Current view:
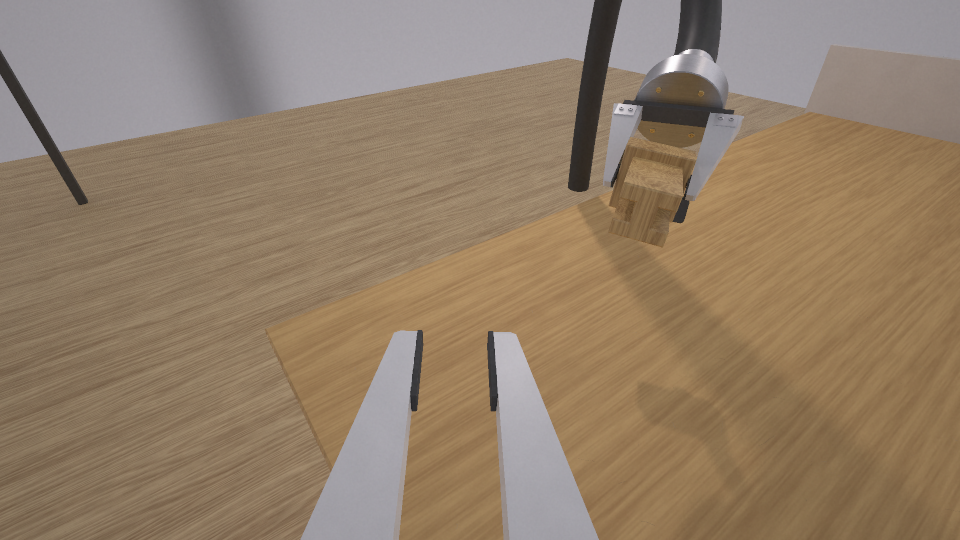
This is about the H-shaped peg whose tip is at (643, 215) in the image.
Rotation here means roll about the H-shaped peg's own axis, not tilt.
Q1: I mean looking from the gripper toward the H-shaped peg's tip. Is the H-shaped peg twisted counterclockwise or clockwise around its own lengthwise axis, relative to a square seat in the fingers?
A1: Counterclockwise

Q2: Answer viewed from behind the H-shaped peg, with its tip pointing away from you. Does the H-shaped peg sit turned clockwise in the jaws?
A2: No
